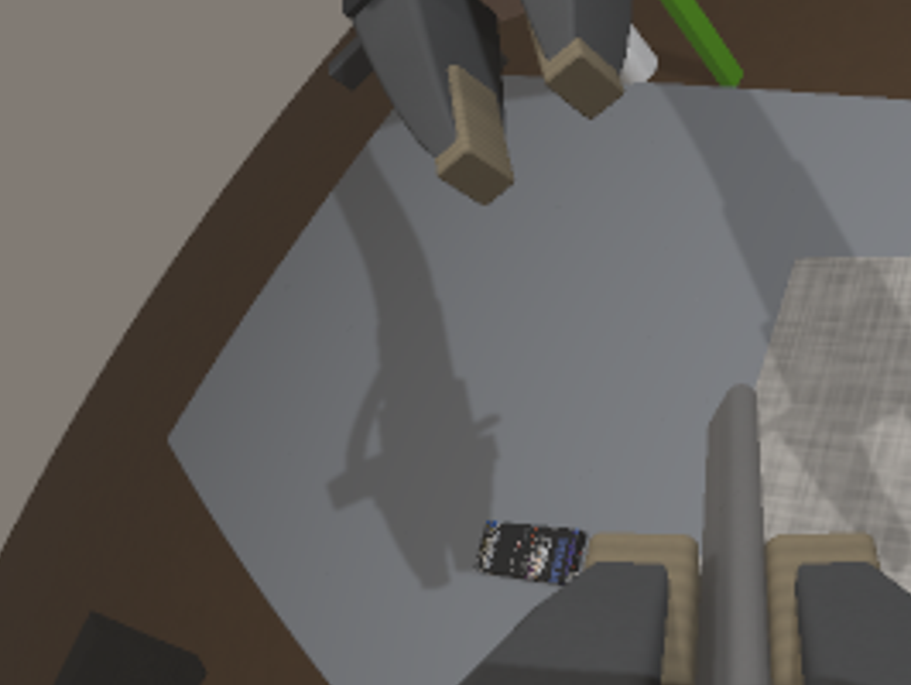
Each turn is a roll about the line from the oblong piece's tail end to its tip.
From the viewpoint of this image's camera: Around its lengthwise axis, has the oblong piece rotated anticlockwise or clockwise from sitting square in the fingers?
clockwise

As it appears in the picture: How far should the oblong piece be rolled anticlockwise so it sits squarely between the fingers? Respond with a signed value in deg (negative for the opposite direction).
26
